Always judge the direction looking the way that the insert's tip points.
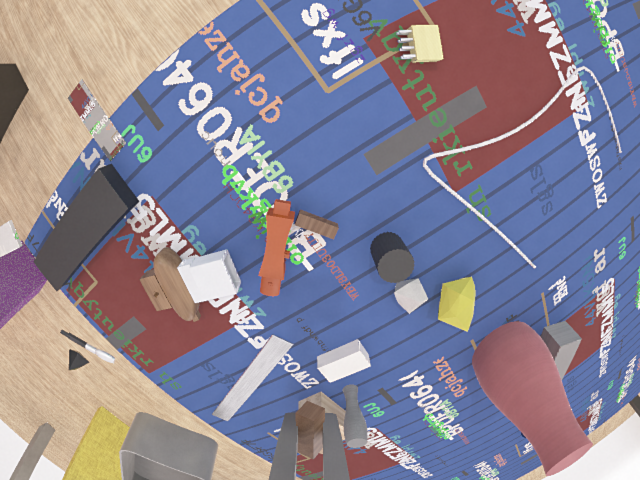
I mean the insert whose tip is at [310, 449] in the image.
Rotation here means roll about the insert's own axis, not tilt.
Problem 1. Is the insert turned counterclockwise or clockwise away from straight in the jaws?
Clockwise
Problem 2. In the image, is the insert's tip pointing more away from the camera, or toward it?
Away
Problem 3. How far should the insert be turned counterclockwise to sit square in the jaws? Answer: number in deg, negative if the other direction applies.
31
